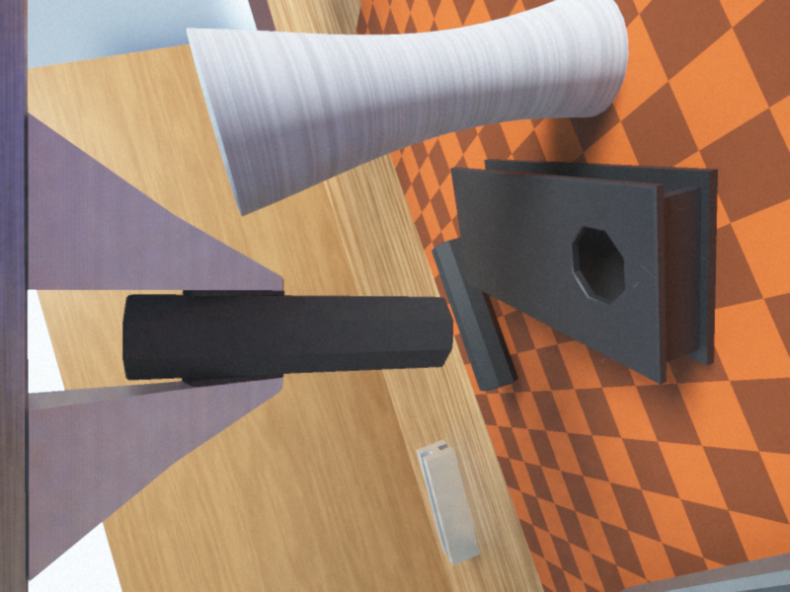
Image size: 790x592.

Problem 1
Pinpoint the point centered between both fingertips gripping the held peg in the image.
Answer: [277, 332]
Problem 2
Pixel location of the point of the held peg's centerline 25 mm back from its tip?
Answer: [337, 332]
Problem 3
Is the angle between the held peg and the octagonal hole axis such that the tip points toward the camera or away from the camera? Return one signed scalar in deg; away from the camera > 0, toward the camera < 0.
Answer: 7
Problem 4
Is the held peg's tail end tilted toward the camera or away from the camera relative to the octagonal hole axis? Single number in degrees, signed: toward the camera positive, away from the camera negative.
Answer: 7
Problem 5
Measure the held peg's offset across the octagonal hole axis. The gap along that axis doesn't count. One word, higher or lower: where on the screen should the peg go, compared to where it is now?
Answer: higher
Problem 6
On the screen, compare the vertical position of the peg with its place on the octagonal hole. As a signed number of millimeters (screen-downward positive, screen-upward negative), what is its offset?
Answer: +3.2 mm
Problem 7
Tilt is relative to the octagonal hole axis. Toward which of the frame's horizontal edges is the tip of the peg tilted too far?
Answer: Toward the bottom edge
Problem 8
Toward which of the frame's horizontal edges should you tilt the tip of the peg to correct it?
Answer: Toward the top edge
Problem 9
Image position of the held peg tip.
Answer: [438, 330]
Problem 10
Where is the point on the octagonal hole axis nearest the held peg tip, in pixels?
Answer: [443, 314]
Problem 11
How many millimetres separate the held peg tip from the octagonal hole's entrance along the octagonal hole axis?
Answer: 42.0 mm
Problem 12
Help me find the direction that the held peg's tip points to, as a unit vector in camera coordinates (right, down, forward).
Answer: [0.94, 0.01, 0.34]
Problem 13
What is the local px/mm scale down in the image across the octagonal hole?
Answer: 4.0
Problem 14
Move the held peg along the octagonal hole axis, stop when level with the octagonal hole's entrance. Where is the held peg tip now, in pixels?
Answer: [584, 283]
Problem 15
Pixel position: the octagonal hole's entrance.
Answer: [595, 266]
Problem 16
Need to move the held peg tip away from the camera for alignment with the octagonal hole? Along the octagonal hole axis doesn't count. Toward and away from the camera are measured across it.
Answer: No
